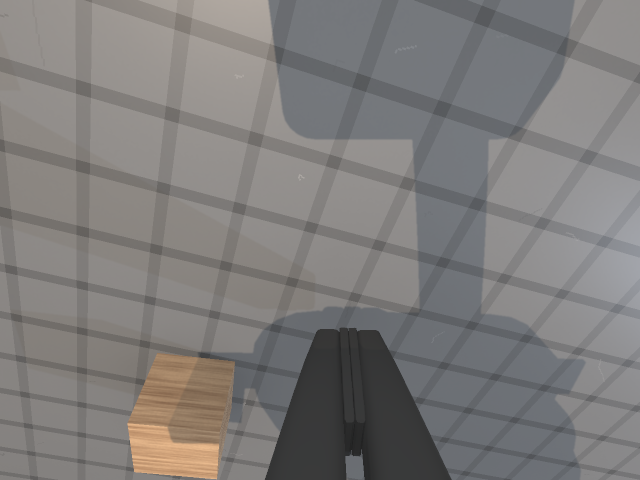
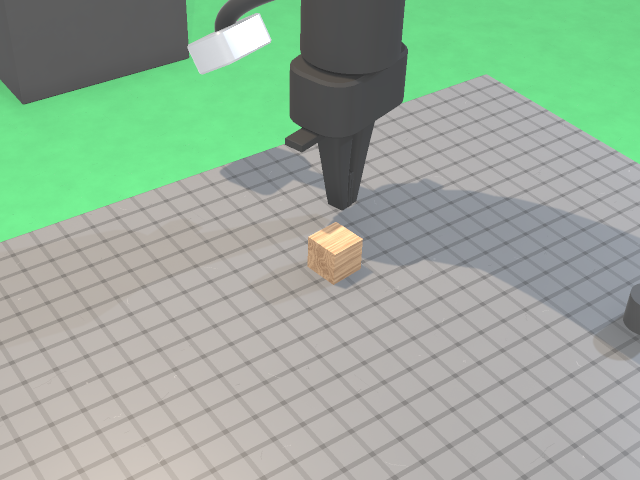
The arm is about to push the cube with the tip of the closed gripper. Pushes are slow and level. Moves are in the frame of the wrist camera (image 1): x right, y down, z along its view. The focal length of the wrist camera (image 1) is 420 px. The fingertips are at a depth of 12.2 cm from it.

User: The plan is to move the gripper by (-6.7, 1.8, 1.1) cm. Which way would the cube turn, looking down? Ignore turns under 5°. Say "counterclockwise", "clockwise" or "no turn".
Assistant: counterclockwise
